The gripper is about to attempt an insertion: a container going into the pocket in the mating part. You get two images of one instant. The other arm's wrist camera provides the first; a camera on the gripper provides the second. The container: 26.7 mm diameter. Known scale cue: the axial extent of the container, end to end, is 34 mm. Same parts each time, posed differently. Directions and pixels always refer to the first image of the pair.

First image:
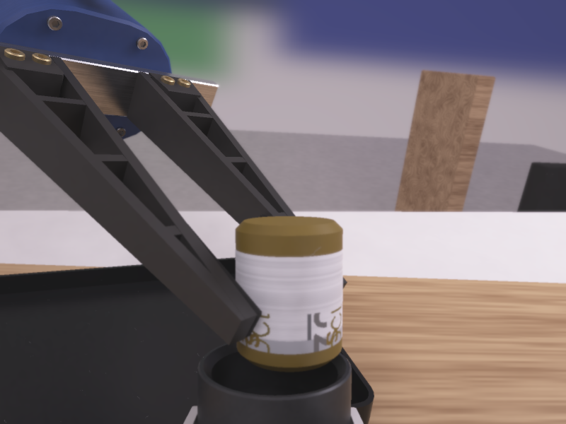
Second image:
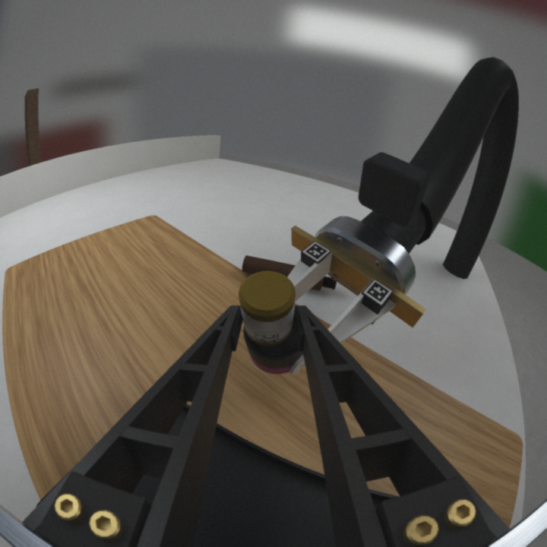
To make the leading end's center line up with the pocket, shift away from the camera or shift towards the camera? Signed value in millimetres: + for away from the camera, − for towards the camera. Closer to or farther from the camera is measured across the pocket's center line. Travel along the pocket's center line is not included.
-2
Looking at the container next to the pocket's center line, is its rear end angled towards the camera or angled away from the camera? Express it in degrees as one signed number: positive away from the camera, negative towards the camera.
-2
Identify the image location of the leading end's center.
(289, 351)
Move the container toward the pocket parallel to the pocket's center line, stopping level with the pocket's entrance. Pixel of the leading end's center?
(289, 358)

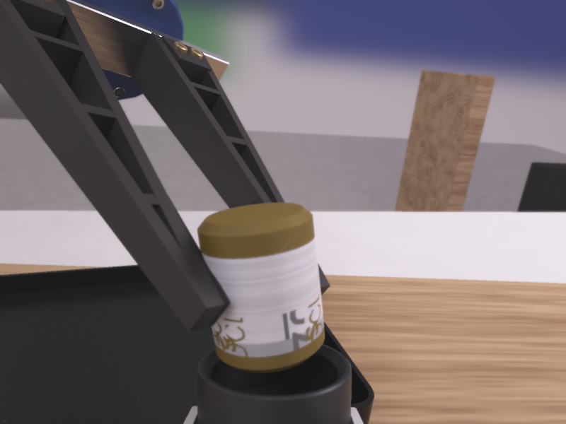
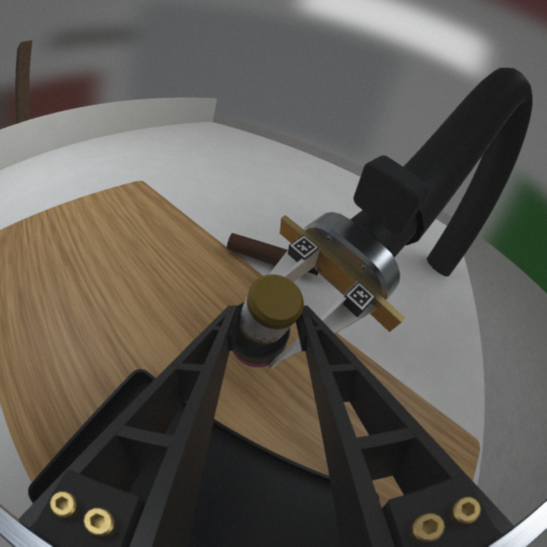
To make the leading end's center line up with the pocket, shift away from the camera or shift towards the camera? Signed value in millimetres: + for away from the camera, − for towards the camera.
2
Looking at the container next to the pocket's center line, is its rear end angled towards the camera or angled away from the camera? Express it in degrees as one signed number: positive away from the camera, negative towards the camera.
-9
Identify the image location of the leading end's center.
(271, 346)
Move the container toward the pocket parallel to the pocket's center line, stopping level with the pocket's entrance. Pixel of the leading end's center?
(270, 364)
